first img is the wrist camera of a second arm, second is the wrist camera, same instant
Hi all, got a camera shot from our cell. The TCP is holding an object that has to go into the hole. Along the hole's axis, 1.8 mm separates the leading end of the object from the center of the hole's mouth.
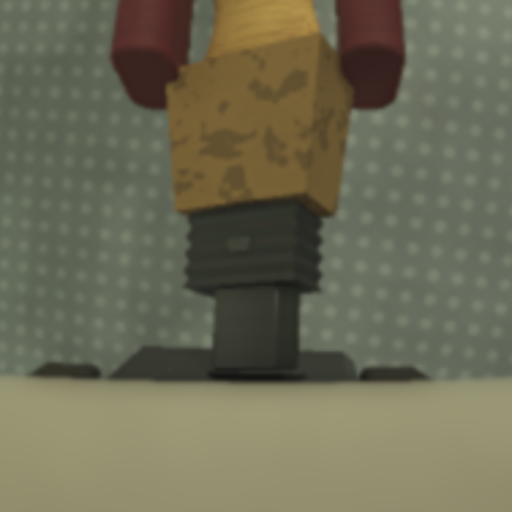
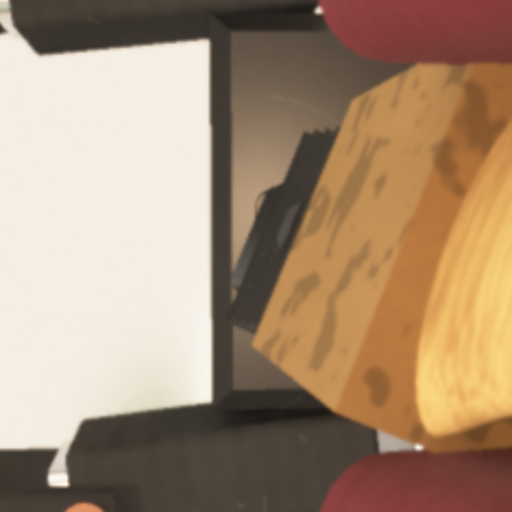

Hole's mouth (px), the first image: [255, 378]
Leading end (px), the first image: [249, 369]
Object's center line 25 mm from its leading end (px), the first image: [255, 201]
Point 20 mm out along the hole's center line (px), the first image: [257, 240]
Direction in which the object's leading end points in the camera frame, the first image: [-0.05, 0.97, -0.25]
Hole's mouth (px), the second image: [285, 251]
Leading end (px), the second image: [267, 243]
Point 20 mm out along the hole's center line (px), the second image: [289, 257]
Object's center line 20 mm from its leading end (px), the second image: [347, 248]
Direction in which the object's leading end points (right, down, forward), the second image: [-0.41, -0.01, 0.91]
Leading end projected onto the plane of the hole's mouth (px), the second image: [267, 243]
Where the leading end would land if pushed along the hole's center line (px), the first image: [249, 381]

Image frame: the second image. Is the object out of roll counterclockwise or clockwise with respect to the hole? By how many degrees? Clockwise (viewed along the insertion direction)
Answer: 24 degrees clockwise

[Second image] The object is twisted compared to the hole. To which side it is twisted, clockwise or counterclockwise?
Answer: Clockwise

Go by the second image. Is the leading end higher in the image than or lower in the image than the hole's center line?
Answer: Higher

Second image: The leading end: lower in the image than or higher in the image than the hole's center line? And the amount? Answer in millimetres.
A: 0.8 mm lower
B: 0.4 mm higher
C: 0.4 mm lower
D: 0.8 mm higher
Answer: D

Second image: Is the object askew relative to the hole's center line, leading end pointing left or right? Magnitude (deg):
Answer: 19 degrees left

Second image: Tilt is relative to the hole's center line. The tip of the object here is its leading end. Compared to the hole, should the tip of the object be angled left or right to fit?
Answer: Right.

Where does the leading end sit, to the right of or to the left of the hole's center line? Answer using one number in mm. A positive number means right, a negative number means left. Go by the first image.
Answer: -1.0

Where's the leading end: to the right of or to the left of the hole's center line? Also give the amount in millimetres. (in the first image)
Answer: 1.0 mm left
